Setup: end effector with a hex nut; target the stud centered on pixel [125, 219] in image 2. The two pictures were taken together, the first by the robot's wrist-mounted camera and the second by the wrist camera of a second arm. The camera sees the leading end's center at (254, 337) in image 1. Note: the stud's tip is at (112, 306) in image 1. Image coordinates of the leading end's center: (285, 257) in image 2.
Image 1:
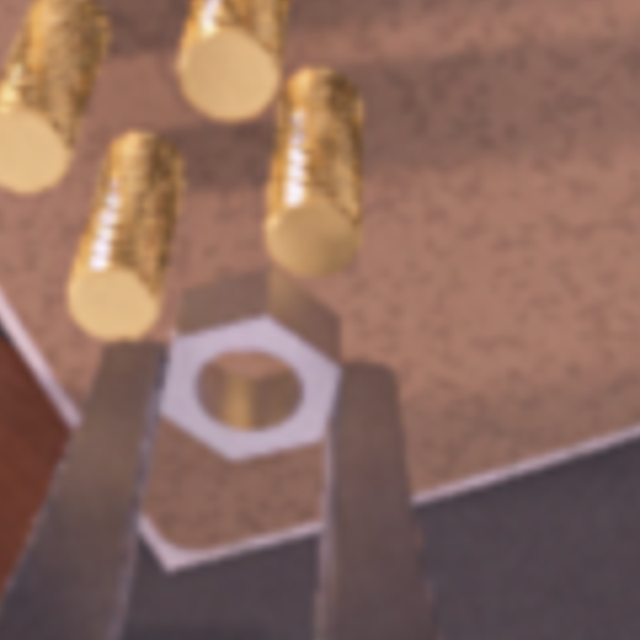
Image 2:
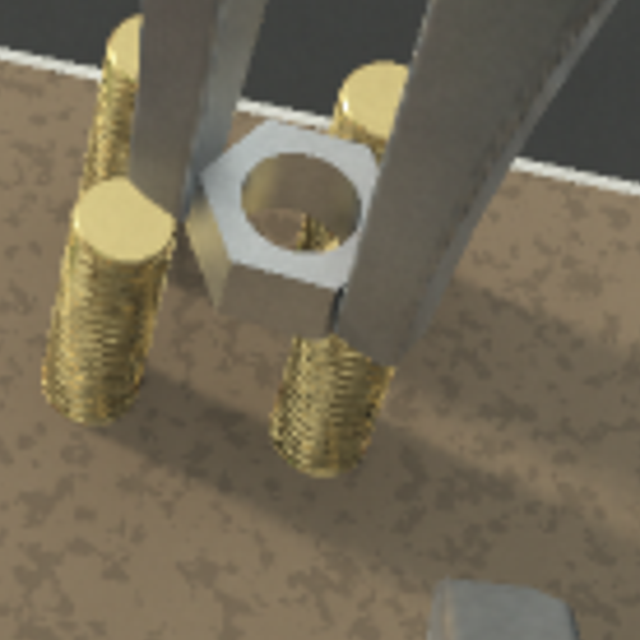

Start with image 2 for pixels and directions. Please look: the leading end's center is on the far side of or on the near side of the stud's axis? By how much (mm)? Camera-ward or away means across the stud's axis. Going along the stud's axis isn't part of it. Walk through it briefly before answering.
Image 2: leading end at (285, 257), stud at (125, 219)
Image 1: leading end at (254, 337), stud at (112, 306)
Let g be the gap along the axis, d the offset away from image 2's camera, and s the offset to the right in image 2
s ≈ 14.9 mm
In image 2 it looks -0.1 mm out along the axis: 0.59 g + 0.81 d - 0.04 s = -0.1
In image 1 it looks -0.1 mm out along the axis: 0.62 g - 0.65 d - 0.44 s = -0.1
Solving: g = 6.3 mm, d = -4.0 mm
So: 4.0 mm to the near side
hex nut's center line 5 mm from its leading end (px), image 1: (251, 368)
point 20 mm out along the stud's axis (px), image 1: (83, 431)
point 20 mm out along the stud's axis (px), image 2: (153, 87)
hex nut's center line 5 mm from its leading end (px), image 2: (294, 225)
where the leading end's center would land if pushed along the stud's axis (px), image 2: (274, 296)
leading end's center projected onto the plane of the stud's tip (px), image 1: (258, 300)
